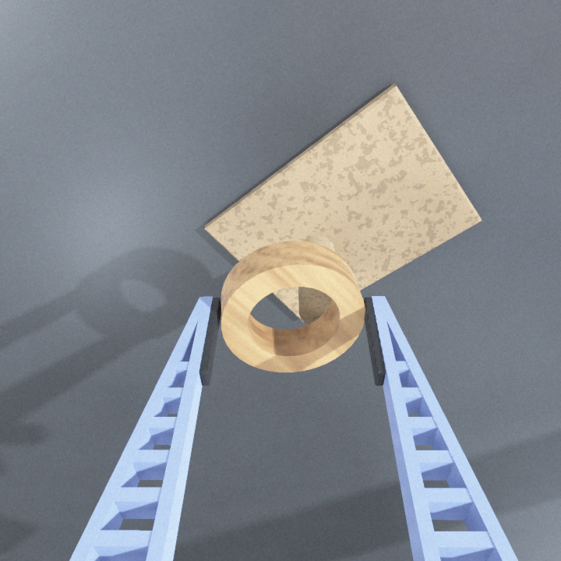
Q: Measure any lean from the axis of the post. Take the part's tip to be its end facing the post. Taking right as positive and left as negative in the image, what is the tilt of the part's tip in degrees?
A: -7°
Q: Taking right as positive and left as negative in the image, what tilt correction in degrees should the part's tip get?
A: 7°
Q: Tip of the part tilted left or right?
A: Left
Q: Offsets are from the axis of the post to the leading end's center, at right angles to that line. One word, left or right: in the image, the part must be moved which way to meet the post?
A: right
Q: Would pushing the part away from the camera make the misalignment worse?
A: No
